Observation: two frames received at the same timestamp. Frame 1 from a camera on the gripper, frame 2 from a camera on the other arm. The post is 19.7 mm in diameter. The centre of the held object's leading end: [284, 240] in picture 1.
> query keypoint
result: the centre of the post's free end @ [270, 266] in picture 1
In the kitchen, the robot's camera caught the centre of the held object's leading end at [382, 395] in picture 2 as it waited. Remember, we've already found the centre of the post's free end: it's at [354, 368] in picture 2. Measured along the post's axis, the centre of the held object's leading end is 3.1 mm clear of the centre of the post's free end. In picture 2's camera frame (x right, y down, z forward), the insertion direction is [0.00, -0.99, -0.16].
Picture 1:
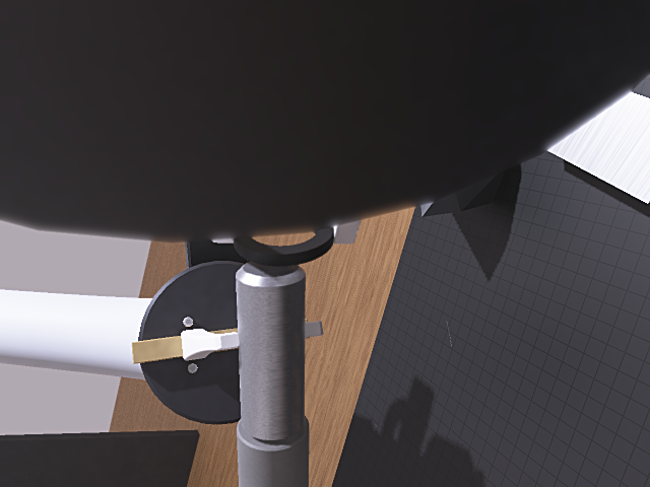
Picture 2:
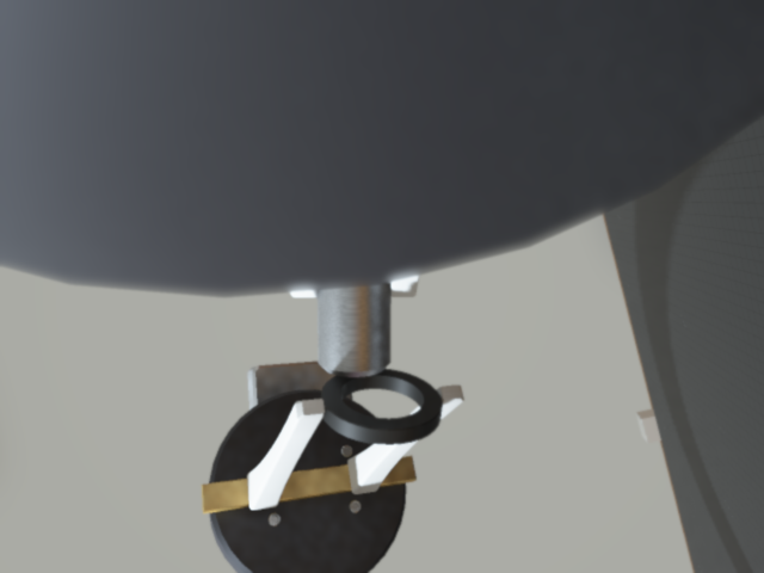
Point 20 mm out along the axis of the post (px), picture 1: [269, 197]
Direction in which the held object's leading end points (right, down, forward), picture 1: [0.01, 0.88, 0.48]
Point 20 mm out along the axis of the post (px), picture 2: [355, 437]
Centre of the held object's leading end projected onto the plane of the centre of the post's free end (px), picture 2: [382, 383]
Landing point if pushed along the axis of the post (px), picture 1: [284, 250]
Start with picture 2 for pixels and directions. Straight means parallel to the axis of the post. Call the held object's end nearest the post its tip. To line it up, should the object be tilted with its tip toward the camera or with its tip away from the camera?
Tilt it 10° with its tip away from the camera.
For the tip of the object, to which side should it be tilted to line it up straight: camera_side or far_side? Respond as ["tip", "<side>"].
["tip", "far_side"]
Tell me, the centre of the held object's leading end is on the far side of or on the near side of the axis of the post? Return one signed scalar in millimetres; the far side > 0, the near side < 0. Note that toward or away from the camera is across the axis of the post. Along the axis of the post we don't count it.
-13.4
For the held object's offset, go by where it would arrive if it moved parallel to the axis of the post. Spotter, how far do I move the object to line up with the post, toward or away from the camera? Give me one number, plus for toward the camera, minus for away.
-13.4 mm
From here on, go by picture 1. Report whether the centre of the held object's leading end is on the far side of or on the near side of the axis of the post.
Far side
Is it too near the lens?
No
